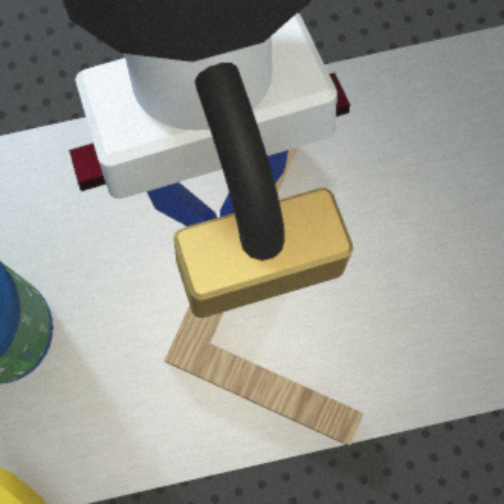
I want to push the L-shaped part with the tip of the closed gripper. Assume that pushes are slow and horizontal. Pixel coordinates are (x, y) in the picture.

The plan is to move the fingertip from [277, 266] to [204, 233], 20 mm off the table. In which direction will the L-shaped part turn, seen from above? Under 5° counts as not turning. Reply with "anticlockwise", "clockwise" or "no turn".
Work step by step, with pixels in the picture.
In the picture, it goes mostly left.
The center of mass is at [250, 302].
The push's line passes above the center of mass.
Pushing left, above the center of mass, turns it counterclockwise.
Answer: anticlockwise
